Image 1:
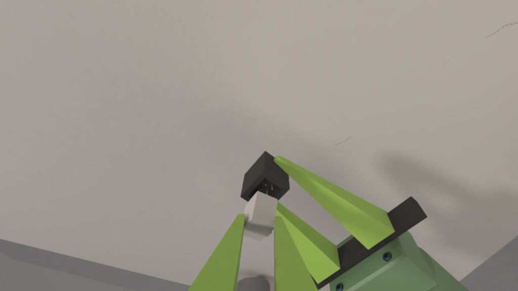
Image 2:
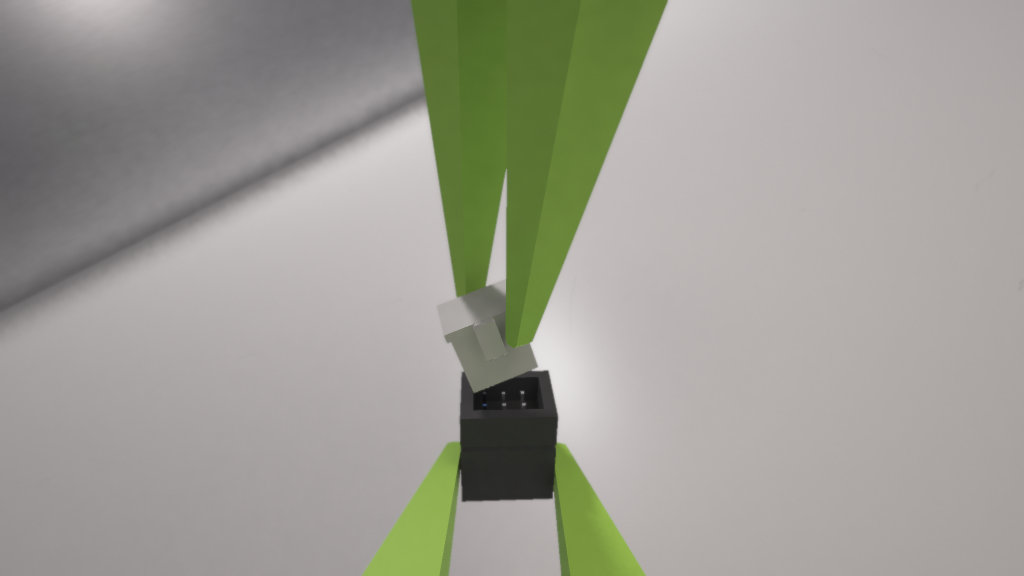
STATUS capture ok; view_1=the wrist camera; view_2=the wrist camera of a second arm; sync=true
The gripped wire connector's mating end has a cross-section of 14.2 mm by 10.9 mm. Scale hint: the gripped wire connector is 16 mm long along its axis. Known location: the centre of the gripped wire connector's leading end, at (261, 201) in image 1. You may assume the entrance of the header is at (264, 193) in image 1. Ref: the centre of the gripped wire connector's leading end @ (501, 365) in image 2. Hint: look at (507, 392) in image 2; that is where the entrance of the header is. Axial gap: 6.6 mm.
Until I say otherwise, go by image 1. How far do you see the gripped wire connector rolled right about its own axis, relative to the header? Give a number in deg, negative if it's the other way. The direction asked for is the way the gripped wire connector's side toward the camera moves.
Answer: -10

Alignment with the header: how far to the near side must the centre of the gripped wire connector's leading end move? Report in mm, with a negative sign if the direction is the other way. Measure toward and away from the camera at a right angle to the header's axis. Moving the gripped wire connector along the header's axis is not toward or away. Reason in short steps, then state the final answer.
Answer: Image 1: leading end at (261, 201), header at (264, 193)
Image 2: leading end at (501, 365), header at (507, 392)
Let g be the gap along the axis, d the offset away from image 1's camera, and s the offset to the right in image 1
s ≈ -1.4 mm
In image 1 it looks 4.4 mm out along the axis: 0.57 g + 0.82 d + 0.01 s = 4.4
In image 2 it looks 5.7 mm out along the axis: 0.81 g - 0.36 d - 0.47 s = 5.7
Solving: g = 6.6 mm, d = 0.8 mm
Answer: 0.8

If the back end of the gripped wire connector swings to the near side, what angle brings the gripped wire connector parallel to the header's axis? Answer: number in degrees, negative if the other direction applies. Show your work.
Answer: If it were straight, the gripped wire connector would be seen about 37° from end-on
It's seen about 55° from end-on
Its back end leans 55 - 37 = 18° to the far side, so its leading end points to the near side
Answer: 18

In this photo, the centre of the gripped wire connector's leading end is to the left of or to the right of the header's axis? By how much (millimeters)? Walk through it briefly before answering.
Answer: Leading end at (261, 201), header at (264, 193)
Gap along the axis ≈ 6.6 mm
Pushed straight in, it lands at (262, 193)
Its miss has a component of 2.7 px left
Scale that way ≈ 1.93 px/mm
Offset = 2.7 / 1.93 = 1.4 mm
Answer: Left, 1.4 mm

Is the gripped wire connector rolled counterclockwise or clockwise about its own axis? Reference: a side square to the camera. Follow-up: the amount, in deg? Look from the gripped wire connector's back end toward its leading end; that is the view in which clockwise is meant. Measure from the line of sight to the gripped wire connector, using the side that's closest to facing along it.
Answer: Clockwise, 20 degrees

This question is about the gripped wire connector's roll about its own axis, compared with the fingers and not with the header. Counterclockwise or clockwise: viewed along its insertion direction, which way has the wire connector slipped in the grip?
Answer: It has slipped clockwise in the grip.

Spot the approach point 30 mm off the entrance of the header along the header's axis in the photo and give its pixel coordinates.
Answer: (262, 234)

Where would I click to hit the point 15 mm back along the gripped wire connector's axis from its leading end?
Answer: (256, 228)

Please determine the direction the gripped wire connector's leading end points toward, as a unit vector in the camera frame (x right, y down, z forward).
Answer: [0.16, -0.68, 0.72]

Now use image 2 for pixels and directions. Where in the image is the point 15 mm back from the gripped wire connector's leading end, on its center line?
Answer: (478, 309)

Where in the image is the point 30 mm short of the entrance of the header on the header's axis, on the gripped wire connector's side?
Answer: (509, 265)

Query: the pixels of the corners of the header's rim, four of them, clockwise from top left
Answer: (473, 378), (538, 377), (544, 408), (472, 410)

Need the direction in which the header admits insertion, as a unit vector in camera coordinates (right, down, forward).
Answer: [-0.02, 0.90, 0.43]

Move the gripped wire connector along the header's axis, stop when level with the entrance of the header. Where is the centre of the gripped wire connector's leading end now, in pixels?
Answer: (500, 391)
